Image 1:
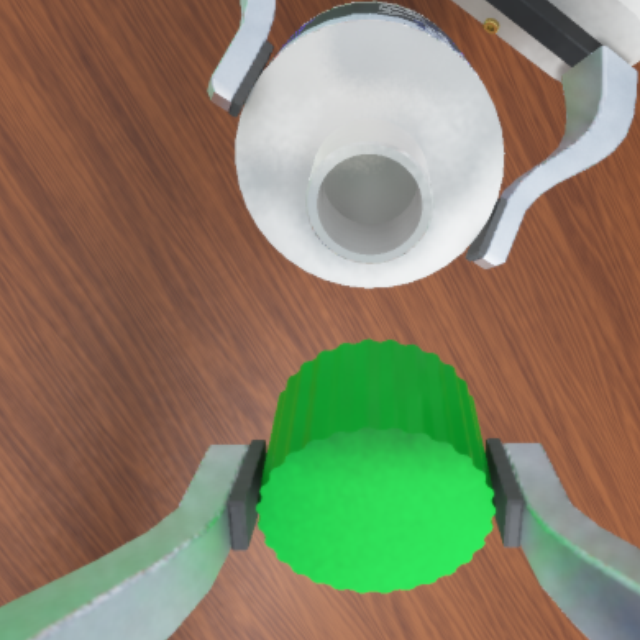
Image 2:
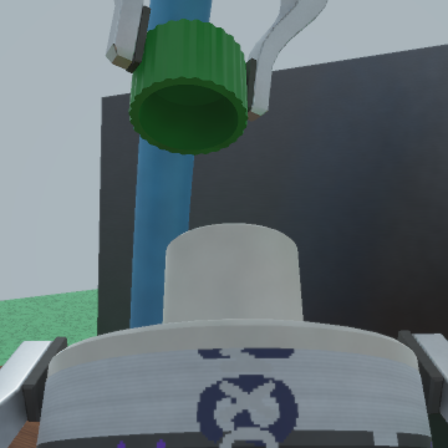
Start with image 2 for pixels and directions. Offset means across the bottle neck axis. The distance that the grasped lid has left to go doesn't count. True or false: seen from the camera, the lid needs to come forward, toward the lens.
True
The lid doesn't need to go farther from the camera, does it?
No, it doesn't.
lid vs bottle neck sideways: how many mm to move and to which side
10.8 mm, right
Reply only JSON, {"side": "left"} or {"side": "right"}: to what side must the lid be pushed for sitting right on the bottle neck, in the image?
{"side": "right"}
